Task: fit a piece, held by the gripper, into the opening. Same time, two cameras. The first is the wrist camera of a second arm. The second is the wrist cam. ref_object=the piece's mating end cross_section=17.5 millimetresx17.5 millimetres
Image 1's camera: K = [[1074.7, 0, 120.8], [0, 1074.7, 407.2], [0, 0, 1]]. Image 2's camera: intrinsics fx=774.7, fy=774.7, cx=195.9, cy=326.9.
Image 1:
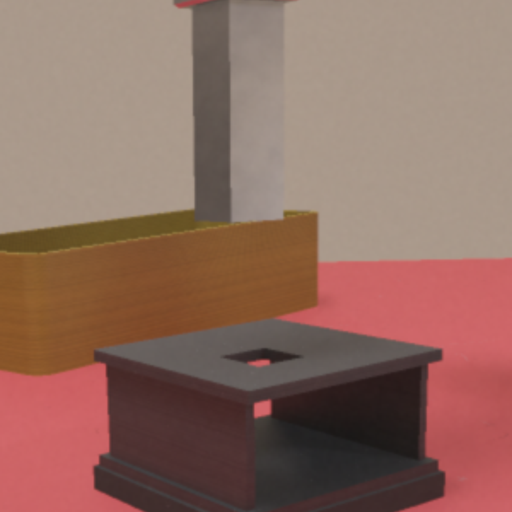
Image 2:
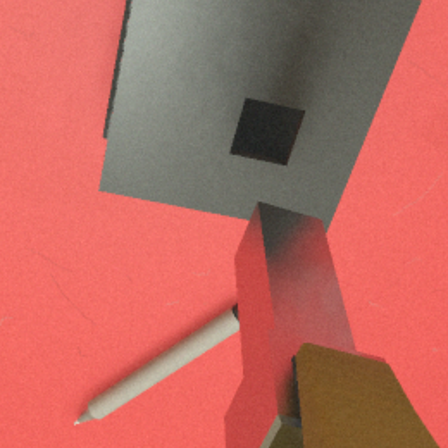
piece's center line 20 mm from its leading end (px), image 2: [284, 282]
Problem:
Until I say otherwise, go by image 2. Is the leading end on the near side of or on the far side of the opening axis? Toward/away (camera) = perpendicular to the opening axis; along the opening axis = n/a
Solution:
far side
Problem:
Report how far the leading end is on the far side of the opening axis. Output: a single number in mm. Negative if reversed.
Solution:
9.7
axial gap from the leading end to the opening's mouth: 40.4 mm
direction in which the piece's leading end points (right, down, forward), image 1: [0.03, 0.98, 0.22]
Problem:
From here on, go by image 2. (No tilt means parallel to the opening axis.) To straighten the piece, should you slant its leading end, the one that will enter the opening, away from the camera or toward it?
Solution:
toward
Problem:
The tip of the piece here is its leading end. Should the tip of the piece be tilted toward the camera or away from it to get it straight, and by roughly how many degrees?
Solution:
Toward the camera, 2°
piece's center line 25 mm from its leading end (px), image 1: [238, 126]
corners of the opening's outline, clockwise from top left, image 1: [218, 356], [264, 347], [305, 356], [258, 366]
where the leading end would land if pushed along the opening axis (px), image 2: [263, 163]
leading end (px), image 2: [277, 238]
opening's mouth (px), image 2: [266, 132]
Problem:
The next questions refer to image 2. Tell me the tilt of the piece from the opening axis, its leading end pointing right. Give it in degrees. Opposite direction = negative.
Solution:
0
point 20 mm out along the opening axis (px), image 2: [273, 165]
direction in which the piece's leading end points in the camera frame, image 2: [0.00, -0.61, 0.79]
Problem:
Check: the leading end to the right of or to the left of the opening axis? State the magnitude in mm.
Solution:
2.5 mm left
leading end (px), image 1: [238, 219]
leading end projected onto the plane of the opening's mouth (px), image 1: [240, 363]
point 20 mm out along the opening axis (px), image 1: [261, 288]
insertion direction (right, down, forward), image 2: [-0.02, -0.64, 0.77]
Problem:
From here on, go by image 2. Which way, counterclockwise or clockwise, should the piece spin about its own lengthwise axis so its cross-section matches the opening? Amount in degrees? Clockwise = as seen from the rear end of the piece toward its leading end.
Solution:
5° counterclockwise
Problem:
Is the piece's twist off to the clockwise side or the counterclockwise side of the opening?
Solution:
clockwise
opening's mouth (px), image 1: [261, 356]
